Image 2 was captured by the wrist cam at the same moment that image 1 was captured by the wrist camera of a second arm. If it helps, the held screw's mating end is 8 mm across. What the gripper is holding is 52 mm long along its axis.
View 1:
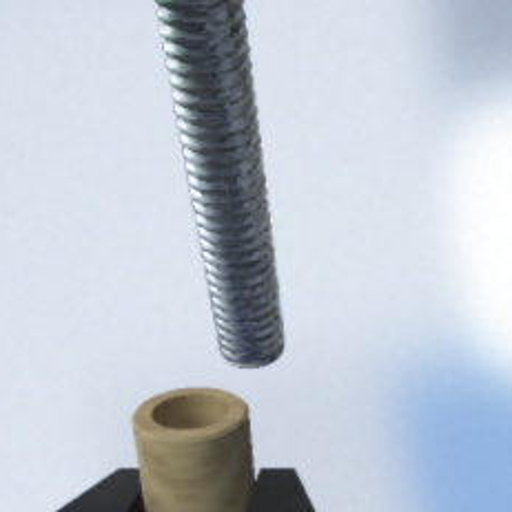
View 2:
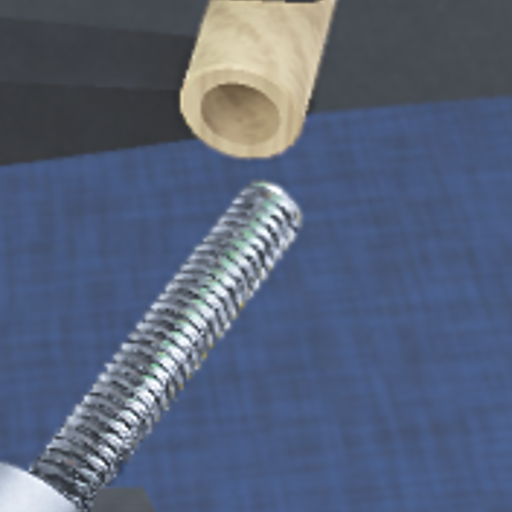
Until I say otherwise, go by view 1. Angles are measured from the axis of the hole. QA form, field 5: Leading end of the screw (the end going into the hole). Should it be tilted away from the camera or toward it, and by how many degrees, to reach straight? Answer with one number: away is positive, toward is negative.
-18°
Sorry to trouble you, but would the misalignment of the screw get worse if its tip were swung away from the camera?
Yes
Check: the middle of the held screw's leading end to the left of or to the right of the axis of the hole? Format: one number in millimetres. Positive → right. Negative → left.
+8.0
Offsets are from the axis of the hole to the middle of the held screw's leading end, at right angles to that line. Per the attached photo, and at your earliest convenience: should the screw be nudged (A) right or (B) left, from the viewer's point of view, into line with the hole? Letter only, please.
B
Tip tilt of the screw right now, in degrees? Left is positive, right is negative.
-4°
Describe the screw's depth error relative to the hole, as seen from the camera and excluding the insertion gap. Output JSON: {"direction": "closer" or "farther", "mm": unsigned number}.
{"direction": "farther", "mm": 3.8}
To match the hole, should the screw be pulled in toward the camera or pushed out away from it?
Pulled in
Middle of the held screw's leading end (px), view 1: (252, 348)
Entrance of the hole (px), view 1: (190, 411)
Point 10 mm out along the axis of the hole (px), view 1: (180, 331)
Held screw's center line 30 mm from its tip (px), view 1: (216, 114)
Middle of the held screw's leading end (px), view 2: (273, 208)
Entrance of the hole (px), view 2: (240, 115)
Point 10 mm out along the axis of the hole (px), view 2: (220, 184)
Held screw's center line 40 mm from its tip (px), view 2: (71, 473)
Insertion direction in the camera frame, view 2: [0.21, -0.88, 0.43]
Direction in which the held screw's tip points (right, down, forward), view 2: [0.51, -0.76, 0.39]
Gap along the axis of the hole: 5.7 mm
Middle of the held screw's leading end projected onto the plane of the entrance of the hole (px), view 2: (283, 169)
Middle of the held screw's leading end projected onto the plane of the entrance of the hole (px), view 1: (256, 391)
